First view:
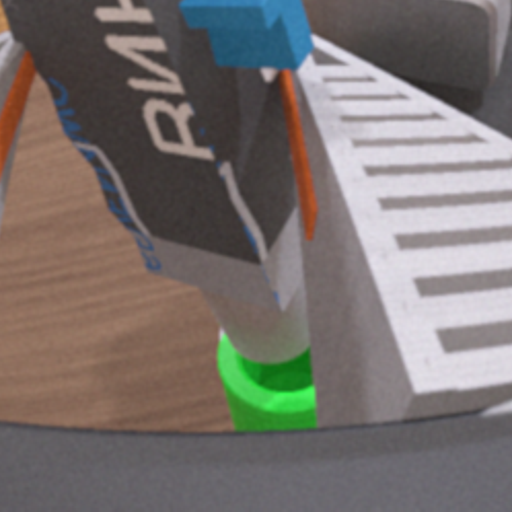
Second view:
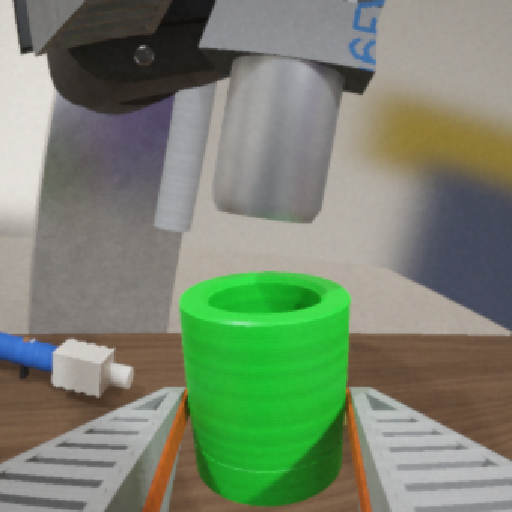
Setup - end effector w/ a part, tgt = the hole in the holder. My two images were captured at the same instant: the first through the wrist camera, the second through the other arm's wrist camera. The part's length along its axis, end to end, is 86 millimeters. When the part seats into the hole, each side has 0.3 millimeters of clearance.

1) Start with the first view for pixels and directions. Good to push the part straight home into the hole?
Not yet. Tilt the part's tail end 11° right, pivoting on its tip. Shift the part 1.2 mm right and 2.1 mm away from the camera. Then push it straight in.
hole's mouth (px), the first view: (287,350)
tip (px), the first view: (277,327)
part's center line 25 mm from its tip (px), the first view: (234,235)
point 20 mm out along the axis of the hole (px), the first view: (280,286)
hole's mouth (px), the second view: (264,292)
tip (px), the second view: (264,215)
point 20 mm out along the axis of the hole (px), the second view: (263,158)
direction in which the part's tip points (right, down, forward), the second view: [-0.17, 0.93, 0.33]
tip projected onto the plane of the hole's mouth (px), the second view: (265,287)
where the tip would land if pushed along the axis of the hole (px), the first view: (282,361)

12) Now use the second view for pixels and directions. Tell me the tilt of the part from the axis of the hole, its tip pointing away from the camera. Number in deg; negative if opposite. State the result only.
-5

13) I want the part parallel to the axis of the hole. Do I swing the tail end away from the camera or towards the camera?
towards

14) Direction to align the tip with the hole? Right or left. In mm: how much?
0.1 mm left
